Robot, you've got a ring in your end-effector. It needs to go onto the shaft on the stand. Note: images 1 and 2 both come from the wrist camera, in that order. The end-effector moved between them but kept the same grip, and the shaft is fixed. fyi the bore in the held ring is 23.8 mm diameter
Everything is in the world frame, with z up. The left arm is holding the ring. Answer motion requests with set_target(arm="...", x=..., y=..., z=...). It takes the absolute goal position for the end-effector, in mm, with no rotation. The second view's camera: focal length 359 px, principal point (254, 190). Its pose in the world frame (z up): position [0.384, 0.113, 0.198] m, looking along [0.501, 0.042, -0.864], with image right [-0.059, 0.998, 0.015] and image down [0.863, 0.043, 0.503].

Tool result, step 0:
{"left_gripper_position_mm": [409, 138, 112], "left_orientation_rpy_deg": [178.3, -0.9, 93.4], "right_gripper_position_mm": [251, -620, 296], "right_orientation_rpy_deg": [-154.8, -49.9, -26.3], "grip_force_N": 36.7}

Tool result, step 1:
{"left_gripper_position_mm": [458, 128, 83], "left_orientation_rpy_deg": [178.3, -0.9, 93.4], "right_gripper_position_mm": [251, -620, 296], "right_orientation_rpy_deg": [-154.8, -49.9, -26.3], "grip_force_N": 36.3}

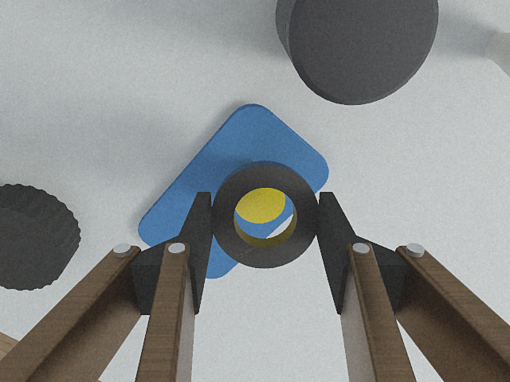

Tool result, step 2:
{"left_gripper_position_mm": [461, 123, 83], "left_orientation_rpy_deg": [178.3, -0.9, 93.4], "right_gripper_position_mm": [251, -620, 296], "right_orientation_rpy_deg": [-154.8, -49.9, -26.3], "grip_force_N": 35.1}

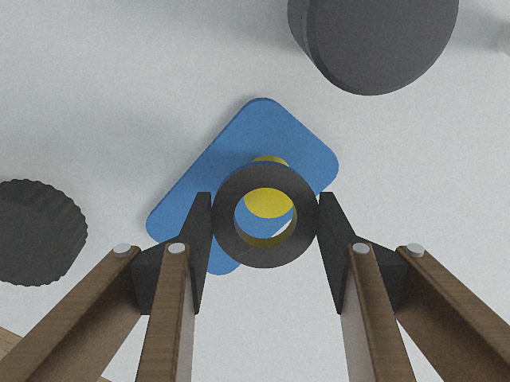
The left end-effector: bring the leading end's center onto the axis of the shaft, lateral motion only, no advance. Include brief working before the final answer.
Now at [461, 123, 83]
Move by [3, 3, 0]
x: 461 + 3 = 464
y: 123 + 3 = 126
z: 83 + 0 = 83
=> set_target(arm="left", x=464, y=126, z=83)
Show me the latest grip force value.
35.1 N
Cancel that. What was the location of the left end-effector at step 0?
[409, 138, 112]
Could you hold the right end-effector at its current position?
set_target(arm="right", x=251, y=-620, z=296)
